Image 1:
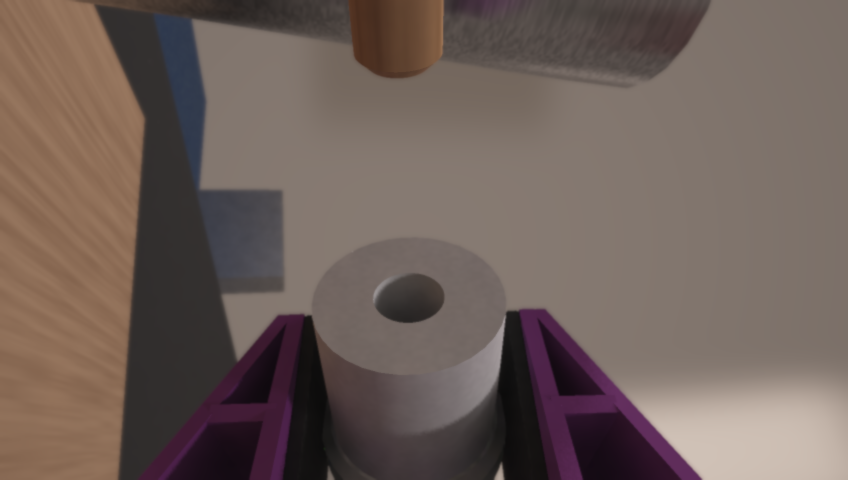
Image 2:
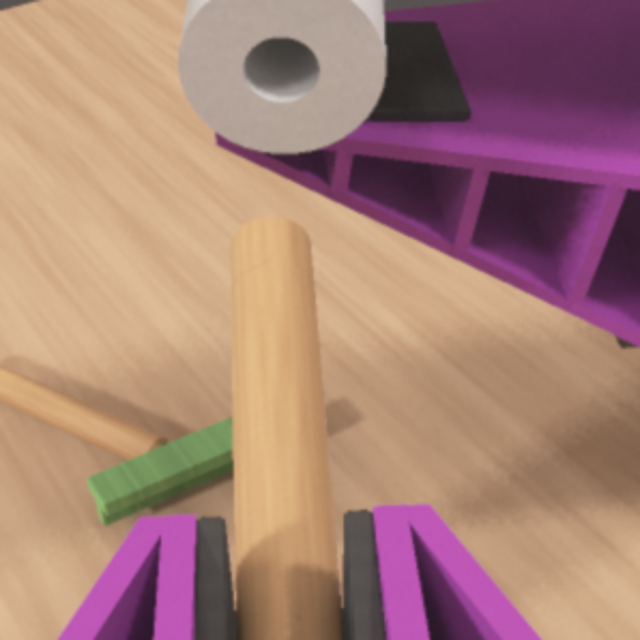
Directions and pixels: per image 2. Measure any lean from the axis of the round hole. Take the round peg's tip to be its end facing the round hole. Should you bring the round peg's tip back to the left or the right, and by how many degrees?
The right, 5°
